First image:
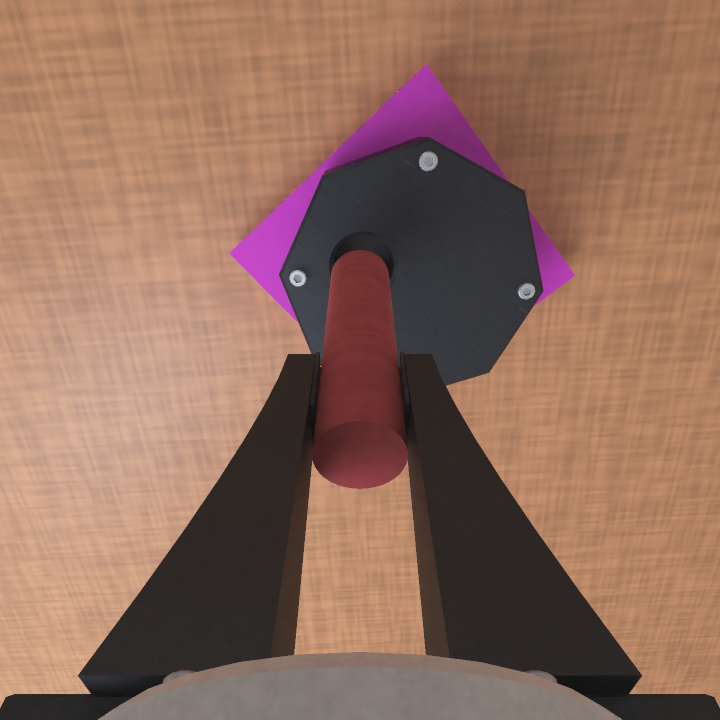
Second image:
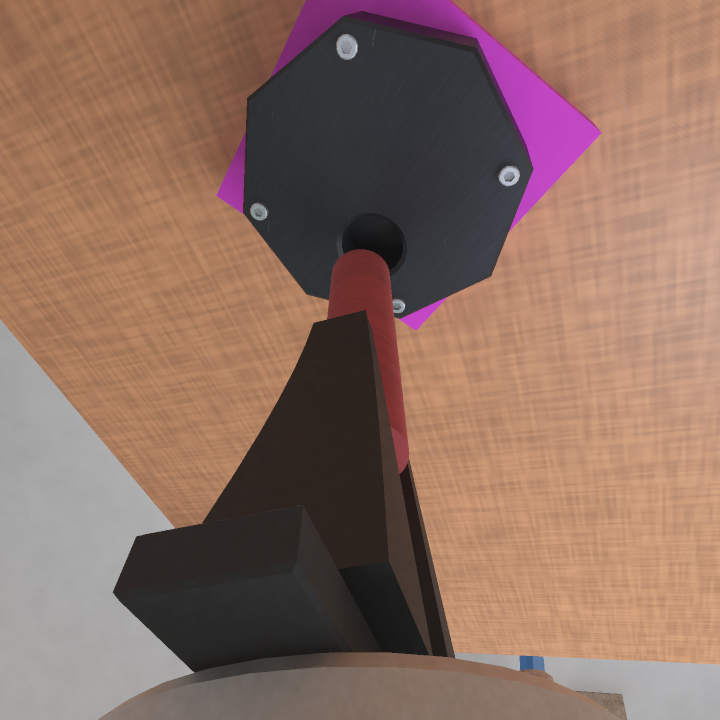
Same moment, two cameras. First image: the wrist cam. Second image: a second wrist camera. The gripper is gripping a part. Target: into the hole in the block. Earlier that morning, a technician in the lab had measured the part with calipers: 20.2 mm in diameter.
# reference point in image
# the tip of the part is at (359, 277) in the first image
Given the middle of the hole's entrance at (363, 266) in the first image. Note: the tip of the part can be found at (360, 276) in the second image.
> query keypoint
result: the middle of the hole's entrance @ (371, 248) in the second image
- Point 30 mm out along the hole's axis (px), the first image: (366, 288)
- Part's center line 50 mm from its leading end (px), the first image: (359, 359)
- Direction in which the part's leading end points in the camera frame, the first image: [0.00, -0.58, 0.82]
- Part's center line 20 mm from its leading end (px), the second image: (360, 304)
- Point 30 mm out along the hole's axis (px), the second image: (356, 285)
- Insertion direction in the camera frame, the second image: [0.19, -0.59, 0.78]
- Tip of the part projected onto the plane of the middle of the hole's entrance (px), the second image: (370, 252)
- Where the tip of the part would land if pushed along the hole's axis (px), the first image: (359, 264)
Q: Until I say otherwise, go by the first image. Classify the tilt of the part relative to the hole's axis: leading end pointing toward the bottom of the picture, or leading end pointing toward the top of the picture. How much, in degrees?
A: Up, 10.8°
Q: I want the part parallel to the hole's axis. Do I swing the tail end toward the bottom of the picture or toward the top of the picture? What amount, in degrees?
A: Up, 10.8°
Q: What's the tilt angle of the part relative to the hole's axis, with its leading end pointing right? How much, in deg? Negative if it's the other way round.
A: 1.1
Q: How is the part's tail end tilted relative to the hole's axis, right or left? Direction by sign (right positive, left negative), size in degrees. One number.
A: -1.1
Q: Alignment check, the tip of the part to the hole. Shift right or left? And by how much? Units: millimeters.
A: Right, 1.8 mm
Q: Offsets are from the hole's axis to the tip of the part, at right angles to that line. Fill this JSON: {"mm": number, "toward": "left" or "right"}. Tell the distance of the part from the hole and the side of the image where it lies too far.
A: {"mm": 1.8, "toward": "left"}
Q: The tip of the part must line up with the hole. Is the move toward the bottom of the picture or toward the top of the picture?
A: Down
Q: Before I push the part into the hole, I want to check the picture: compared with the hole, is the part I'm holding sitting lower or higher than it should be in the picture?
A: higher
